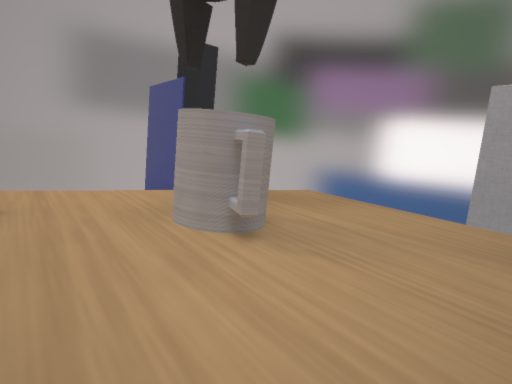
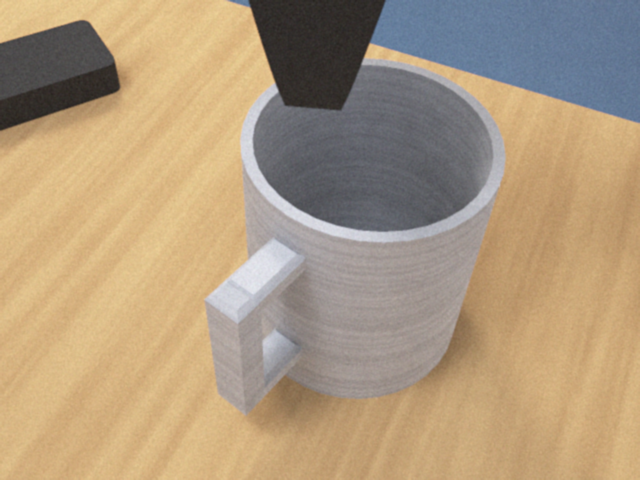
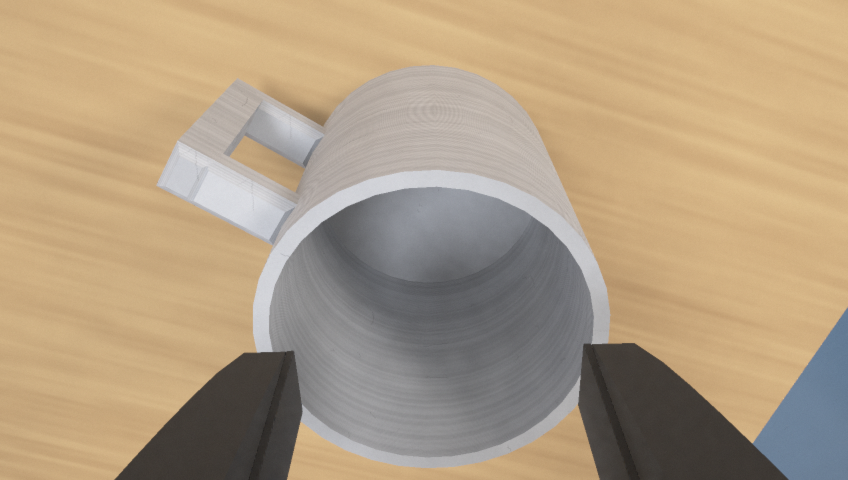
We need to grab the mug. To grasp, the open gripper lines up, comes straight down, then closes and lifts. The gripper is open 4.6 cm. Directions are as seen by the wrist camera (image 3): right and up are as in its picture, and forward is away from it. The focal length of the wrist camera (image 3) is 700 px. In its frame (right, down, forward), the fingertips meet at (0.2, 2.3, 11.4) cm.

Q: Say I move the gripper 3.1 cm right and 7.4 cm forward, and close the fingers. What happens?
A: It's held firmly, and lifts cleanly.
